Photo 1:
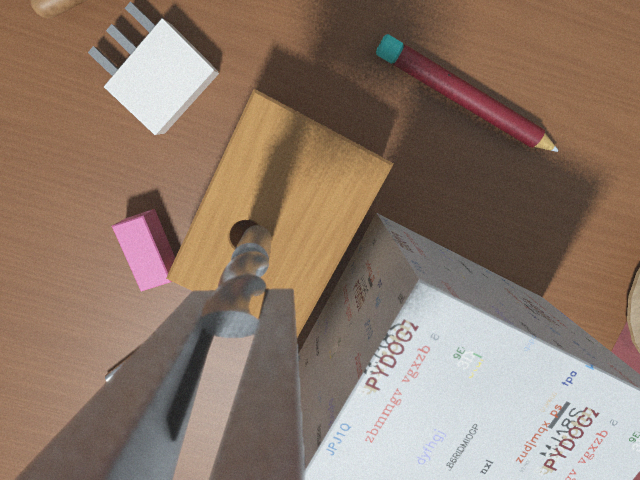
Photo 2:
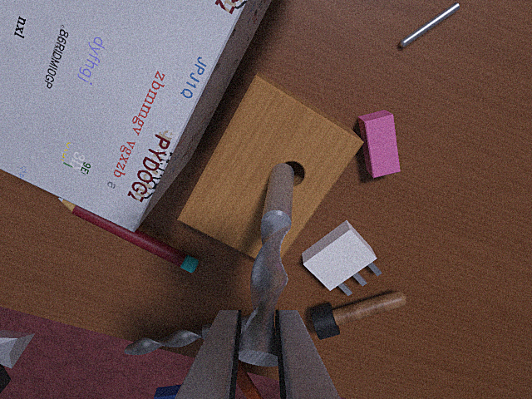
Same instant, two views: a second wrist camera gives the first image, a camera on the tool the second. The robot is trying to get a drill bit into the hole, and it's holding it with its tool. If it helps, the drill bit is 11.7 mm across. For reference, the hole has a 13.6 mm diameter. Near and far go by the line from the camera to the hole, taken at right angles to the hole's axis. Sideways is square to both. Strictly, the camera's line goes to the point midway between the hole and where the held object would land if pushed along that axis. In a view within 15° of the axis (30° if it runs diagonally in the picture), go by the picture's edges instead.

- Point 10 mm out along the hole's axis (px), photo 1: [242, 242]
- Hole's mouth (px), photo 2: [291, 174]
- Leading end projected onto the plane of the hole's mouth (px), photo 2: [282, 172]
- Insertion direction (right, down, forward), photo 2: [0.00, -0.39, 0.92]
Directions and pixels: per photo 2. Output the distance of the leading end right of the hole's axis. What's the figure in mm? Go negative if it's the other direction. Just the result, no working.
-4.3
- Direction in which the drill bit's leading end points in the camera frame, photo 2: [0.08, -0.48, 0.87]
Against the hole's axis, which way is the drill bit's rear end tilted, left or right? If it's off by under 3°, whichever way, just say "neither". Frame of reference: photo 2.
Left
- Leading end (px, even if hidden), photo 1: [257, 239]
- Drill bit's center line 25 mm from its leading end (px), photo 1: [253, 249]
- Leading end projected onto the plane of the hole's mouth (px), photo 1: [257, 238]
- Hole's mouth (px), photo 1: [246, 236]
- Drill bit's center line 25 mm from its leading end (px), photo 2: [279, 196]
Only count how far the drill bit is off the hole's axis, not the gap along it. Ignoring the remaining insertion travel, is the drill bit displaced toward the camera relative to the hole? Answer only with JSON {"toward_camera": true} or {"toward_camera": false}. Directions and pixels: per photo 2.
{"toward_camera": true}
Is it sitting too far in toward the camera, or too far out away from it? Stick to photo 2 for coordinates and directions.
Too far in toward the camera
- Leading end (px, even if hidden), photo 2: [282, 172]
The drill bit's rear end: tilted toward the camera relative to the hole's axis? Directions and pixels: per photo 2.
No
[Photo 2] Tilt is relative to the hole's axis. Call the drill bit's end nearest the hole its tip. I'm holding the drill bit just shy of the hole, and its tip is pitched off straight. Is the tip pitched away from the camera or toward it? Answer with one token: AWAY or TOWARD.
TOWARD
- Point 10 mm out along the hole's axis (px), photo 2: [292, 181]
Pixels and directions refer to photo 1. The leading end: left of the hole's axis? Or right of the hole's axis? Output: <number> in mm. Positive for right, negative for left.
4.5
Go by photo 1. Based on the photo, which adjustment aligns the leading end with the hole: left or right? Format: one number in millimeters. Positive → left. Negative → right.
4.5
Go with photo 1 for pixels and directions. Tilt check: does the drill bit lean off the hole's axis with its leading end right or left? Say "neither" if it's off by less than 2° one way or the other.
neither
